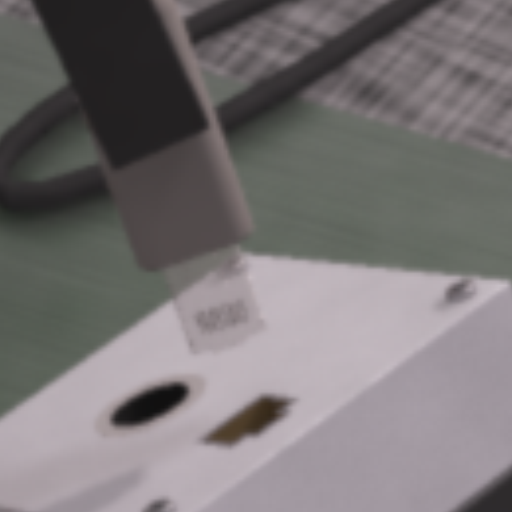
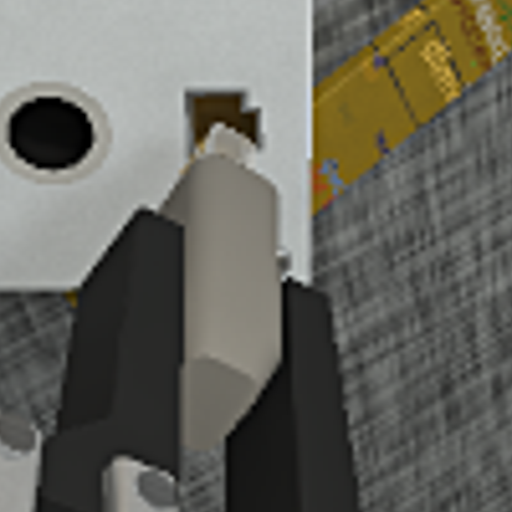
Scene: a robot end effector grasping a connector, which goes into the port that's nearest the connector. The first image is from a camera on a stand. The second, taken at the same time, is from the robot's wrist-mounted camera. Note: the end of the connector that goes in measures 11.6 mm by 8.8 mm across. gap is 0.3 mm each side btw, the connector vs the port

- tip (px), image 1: (228, 337)
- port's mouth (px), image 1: (247, 420)
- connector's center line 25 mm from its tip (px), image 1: (173, 183)
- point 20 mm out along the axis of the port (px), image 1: (197, 305)
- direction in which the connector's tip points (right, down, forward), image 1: [0.30, 0.86, 0.41]
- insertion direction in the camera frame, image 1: [0.35, 0.82, 0.46]
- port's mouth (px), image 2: (217, 129)
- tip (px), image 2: (215, 160)
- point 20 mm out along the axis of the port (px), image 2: (216, 205)
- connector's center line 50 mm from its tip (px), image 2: (204, 369)
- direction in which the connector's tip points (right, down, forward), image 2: [0.03, -0.57, 0.82]
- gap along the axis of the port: 12.9 mm
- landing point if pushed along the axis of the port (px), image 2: (215, 113)
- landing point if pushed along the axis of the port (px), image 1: (260, 410)
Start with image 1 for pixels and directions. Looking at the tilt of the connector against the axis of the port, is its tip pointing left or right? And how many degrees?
left, 3.6°
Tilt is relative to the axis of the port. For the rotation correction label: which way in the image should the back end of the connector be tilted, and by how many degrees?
Left, 3.6°
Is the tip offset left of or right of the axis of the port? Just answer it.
right
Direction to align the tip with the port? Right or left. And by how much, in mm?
left, 2.4 mm
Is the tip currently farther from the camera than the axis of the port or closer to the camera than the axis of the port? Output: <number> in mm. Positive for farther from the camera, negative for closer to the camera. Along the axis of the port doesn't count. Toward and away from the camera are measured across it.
1.6
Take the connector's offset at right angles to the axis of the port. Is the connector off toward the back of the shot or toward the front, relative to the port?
Toward the back
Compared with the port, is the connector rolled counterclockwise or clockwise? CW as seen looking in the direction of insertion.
clockwise
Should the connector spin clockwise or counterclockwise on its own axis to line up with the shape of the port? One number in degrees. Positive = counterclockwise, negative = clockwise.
33.8
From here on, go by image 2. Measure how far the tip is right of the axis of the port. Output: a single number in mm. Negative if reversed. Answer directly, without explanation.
-0.3
